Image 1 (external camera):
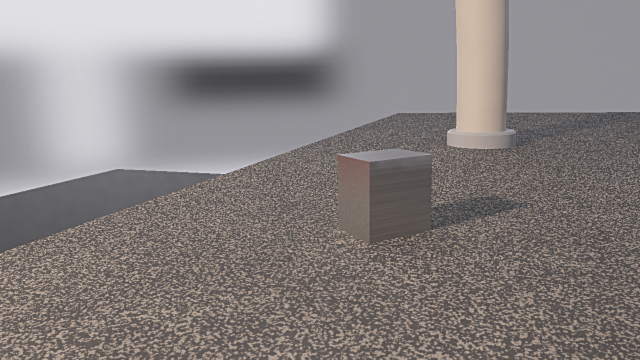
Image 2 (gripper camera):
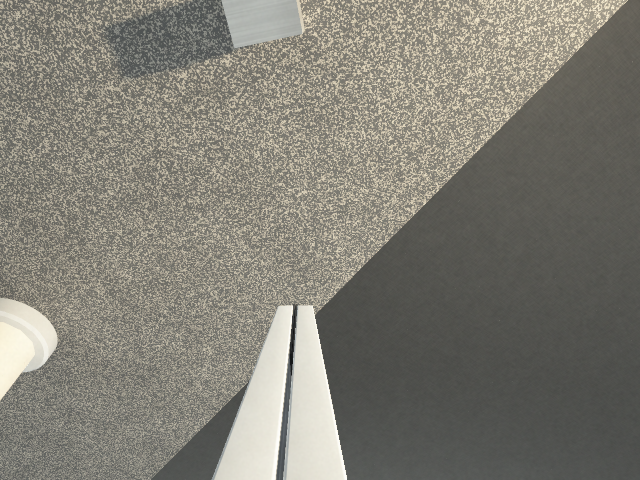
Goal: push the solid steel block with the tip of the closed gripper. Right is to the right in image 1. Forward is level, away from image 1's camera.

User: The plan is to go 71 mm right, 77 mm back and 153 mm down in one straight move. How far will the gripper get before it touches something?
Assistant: All the way
